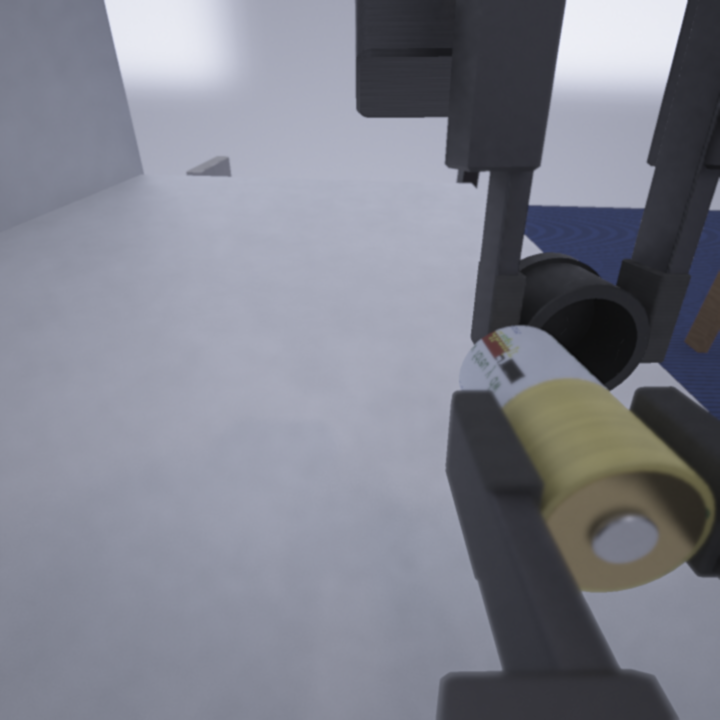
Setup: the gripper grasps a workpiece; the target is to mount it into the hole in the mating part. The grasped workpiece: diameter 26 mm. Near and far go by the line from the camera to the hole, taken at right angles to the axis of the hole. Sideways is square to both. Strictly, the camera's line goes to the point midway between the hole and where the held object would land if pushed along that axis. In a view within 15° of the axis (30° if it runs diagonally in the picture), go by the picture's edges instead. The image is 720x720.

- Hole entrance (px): [583, 347]
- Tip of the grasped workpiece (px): [511, 374]
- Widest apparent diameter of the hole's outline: 112 px
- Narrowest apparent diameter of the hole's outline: 87 px
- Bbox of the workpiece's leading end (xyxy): [458, 325, 564, 417]
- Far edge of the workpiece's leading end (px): [541, 405]
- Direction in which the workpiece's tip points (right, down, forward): [-0.01, -0.43, 0.90]
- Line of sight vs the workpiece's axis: 33°
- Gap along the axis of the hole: 9.9 mm
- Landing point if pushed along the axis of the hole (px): [499, 357]
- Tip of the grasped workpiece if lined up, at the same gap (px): [602, 364]
